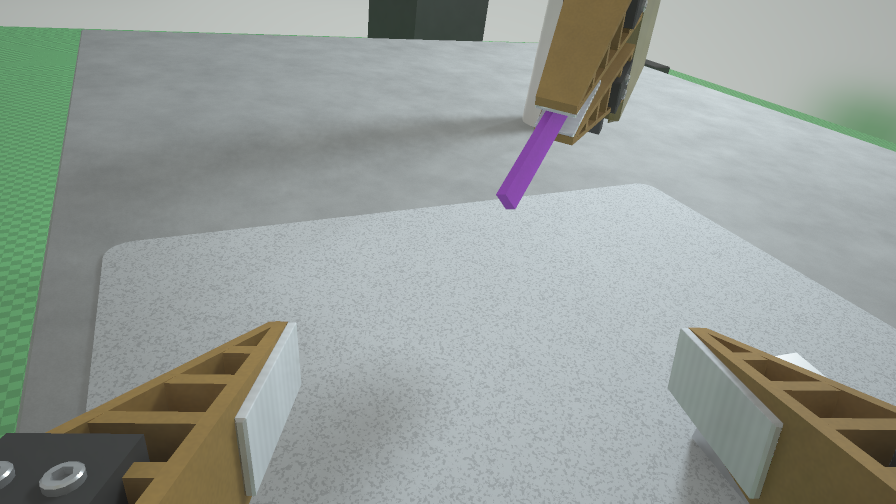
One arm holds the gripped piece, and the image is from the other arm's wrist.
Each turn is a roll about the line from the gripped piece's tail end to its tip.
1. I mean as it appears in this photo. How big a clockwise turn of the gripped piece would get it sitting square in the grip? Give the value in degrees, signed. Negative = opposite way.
29

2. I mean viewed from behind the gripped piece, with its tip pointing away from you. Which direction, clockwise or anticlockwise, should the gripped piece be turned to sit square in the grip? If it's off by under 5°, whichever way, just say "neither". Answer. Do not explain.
anticlockwise

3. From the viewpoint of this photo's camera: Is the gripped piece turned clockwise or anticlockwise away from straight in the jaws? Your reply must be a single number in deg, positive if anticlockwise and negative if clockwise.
29

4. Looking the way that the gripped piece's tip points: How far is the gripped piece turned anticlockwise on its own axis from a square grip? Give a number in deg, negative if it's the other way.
-29
